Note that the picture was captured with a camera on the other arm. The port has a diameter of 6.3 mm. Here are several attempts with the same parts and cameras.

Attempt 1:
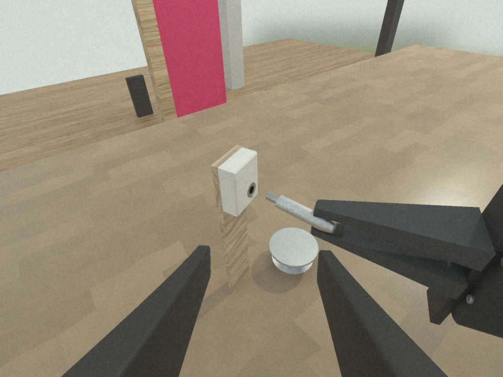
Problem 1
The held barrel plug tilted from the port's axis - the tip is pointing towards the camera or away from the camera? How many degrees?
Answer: Away, 6°
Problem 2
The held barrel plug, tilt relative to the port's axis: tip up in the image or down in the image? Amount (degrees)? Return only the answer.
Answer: Up, 6°
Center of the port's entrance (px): (251, 189)

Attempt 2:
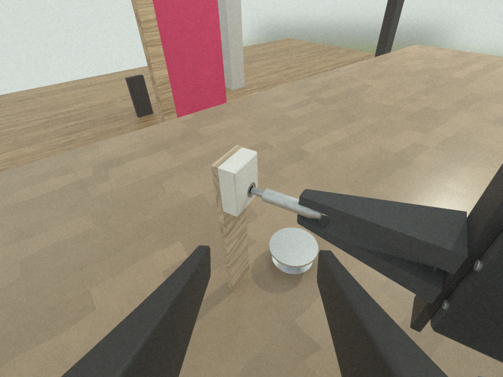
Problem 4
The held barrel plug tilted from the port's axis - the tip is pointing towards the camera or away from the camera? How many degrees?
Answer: 0°
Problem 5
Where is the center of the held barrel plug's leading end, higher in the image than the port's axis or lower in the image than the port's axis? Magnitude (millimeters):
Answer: 0 mm
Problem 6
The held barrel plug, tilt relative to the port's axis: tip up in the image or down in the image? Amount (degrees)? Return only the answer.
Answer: 0°
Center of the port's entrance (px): (251, 189)

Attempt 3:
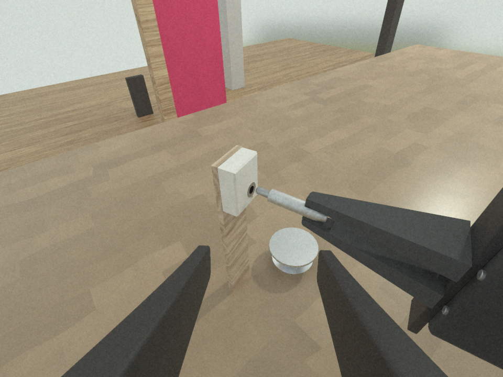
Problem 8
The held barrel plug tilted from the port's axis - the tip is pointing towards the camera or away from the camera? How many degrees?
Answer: Towards, 2°
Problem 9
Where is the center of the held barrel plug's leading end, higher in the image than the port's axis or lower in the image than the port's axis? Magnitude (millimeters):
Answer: Higher, 1 mm
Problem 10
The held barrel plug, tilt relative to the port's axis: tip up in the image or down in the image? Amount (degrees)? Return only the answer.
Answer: Up, 2°
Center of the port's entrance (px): (251, 189)

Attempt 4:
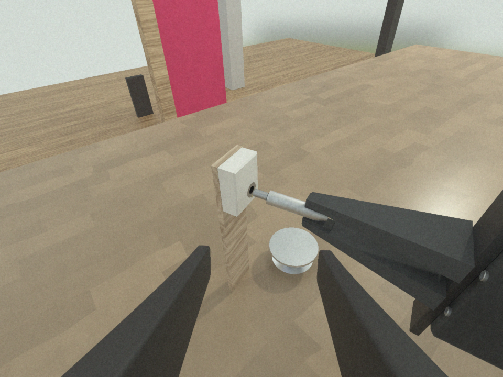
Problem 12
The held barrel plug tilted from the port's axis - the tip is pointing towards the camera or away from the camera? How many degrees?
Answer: Towards, 11°
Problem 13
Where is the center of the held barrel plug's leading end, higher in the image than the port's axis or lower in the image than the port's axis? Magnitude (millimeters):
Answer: Lower, 1 mm
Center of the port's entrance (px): (251, 189)

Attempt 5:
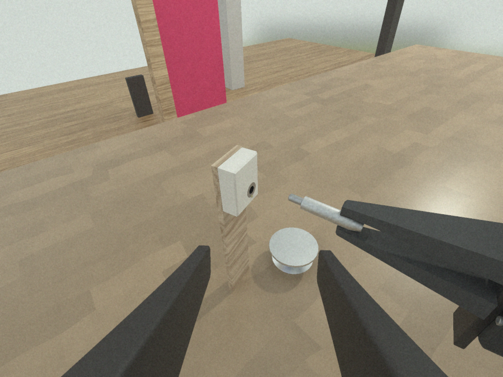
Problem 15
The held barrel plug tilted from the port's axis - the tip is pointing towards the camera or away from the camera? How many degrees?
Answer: Away, 1°
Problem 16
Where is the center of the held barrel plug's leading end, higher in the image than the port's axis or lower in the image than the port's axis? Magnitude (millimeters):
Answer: Higher, 4 mm
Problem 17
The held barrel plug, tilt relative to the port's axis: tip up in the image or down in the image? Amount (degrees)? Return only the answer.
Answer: Up, 4°
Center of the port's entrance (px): (251, 189)

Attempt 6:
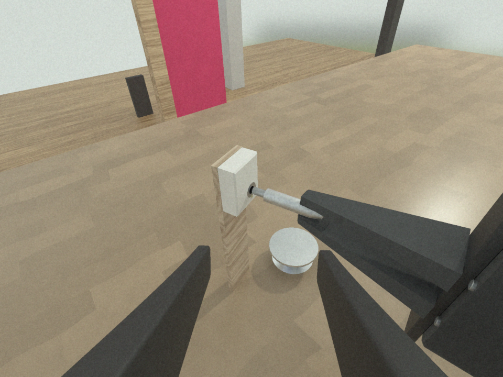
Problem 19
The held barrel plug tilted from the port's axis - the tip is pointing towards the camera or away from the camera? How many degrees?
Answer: Towards, 1°
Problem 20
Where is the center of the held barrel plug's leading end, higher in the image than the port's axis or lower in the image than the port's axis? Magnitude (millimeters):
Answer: 0 mm
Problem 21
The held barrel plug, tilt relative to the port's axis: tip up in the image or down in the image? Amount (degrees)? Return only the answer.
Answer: 0°
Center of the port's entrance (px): (251, 189)

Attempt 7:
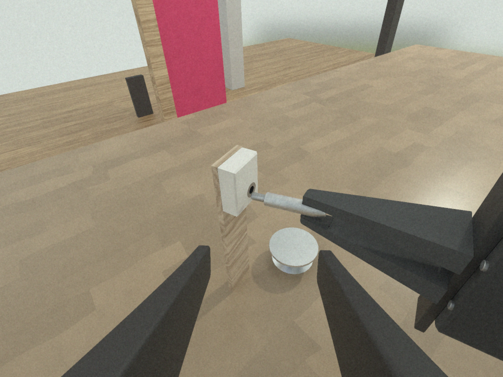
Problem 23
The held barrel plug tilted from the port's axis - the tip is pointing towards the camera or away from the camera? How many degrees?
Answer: Towards, 3°
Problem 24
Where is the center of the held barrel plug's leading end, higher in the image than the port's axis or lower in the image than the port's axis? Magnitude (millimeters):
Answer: Lower, 4 mm
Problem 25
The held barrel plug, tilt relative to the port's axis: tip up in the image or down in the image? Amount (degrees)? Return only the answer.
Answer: Down, 7°
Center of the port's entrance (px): (251, 189)
